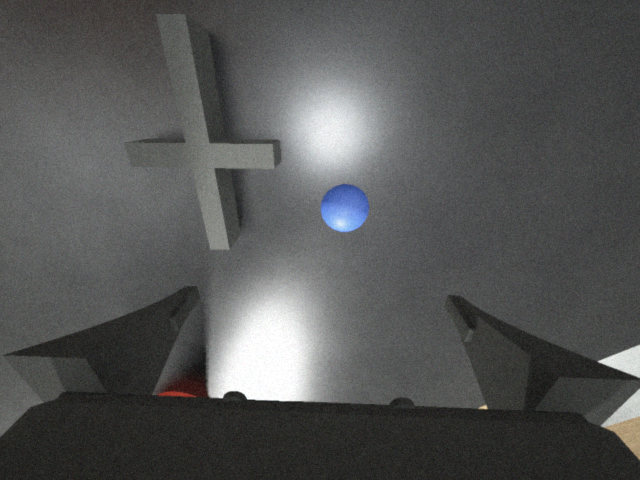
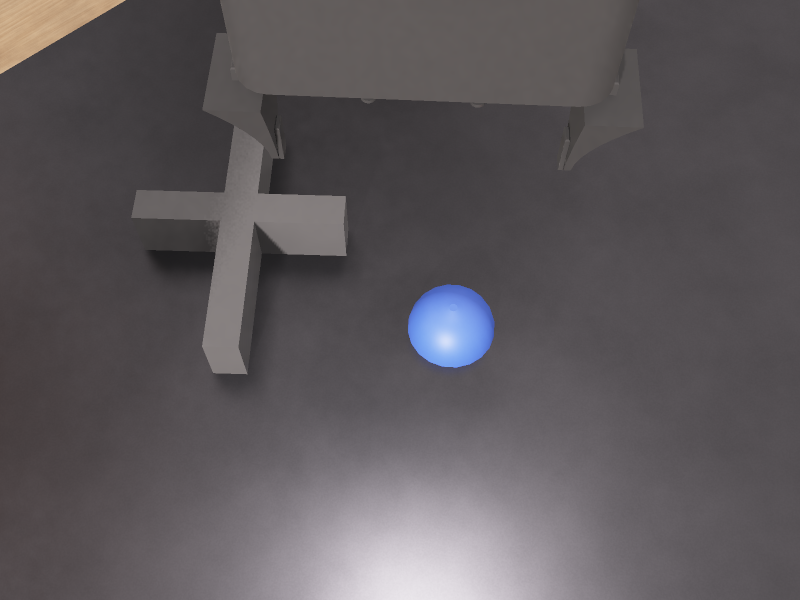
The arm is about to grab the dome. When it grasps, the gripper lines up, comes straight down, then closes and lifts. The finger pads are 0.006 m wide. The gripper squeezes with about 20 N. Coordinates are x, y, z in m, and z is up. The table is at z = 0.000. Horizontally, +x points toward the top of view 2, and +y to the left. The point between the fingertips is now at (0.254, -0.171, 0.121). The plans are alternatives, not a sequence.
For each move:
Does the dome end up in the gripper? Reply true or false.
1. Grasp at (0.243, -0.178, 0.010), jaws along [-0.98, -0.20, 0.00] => false
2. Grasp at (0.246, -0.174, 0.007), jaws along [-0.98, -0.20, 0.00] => false
